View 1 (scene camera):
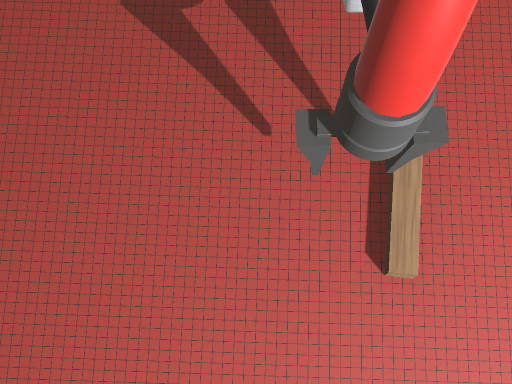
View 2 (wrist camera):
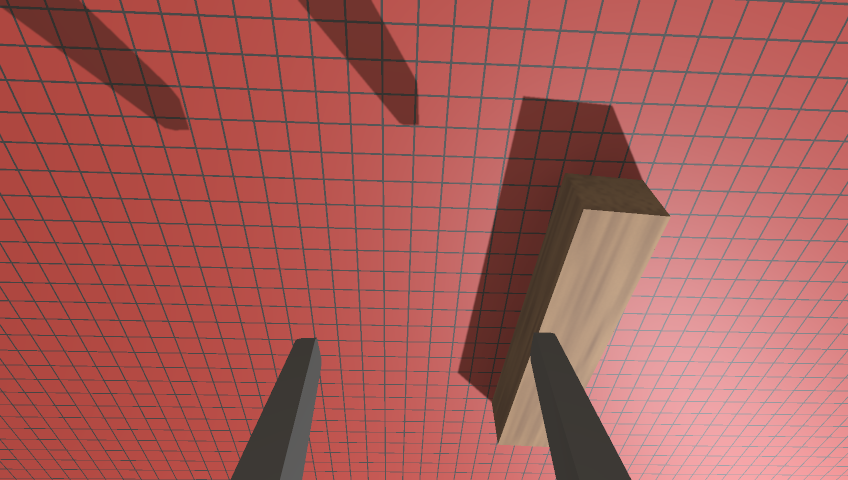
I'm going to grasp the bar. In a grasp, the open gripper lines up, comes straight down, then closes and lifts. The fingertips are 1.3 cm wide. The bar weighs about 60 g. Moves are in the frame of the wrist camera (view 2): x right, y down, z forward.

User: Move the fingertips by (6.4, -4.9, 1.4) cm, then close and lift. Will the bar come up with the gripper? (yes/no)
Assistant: yes

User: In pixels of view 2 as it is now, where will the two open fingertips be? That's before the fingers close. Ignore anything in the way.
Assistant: (507, 200) and (702, 196)
